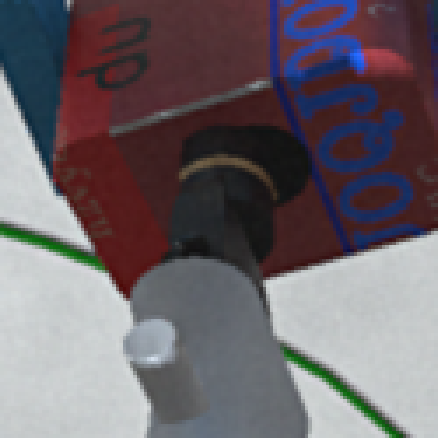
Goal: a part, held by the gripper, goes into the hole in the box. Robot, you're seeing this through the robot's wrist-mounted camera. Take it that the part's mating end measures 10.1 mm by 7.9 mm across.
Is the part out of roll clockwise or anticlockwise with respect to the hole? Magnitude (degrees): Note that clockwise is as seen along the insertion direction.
Clockwise, 3°
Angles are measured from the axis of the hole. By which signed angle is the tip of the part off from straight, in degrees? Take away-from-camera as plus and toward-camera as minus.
-2°
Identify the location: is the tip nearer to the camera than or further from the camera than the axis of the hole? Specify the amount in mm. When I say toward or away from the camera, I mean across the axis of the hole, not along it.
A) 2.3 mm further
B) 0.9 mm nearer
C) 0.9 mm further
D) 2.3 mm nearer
B
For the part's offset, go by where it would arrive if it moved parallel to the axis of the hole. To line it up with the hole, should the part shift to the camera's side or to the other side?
the other side
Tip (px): (222, 163)
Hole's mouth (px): (258, 168)
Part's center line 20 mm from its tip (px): (223, 306)
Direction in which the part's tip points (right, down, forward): [-0.01, -0.78, 0.62]
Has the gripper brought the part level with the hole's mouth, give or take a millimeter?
Yes
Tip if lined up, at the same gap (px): (258, 170)
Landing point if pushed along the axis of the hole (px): (222, 161)
